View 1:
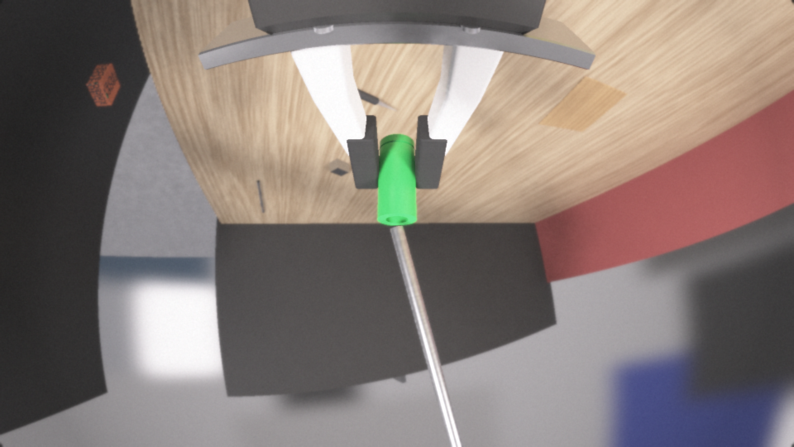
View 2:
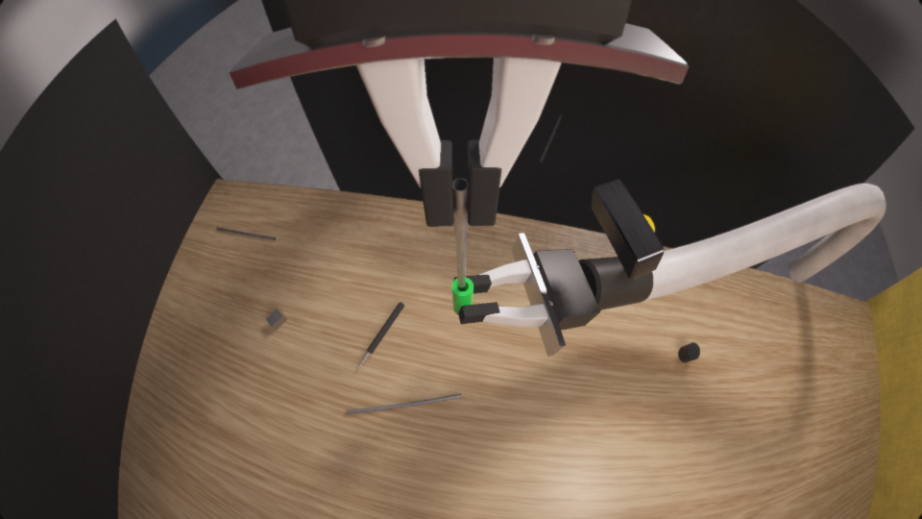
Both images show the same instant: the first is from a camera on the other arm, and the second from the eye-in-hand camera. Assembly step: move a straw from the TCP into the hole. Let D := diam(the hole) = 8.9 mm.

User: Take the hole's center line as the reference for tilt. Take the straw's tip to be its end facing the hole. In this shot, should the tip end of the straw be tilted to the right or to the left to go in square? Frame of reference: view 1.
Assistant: It should be tilted to the right.
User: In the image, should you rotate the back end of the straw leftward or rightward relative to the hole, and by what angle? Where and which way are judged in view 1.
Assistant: Leftward, 14.9°
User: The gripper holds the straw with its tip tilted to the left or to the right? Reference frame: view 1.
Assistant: The tip is tilted to the left.
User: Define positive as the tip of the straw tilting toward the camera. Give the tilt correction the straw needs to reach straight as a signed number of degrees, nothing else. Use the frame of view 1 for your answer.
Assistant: -3.4
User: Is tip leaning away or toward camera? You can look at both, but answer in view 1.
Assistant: toward
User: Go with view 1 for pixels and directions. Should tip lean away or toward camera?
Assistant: away
